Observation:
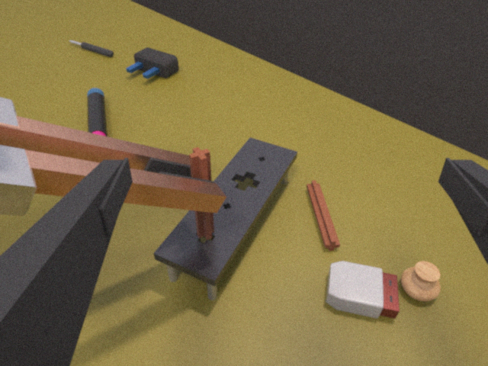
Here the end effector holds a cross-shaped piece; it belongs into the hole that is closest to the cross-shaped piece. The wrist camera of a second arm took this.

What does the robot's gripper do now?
Twist the cross-shaped piece 34 degrees counterclockwise, as seen from its back end. Then push it straight in.
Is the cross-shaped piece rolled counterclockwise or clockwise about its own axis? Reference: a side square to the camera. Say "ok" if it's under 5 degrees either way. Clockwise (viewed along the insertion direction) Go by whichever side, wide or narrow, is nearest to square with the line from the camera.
Counterclockwise
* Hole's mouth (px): (205, 235)
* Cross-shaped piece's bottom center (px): (205, 233)
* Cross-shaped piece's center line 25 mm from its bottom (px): (203, 200)
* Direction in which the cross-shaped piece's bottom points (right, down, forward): [-0.02, 0.74, 0.67]
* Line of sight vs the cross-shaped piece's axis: 41 degrees
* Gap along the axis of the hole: 1.4 mm
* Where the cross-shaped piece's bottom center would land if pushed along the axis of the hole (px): (205, 234)
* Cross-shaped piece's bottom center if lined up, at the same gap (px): (205, 233)
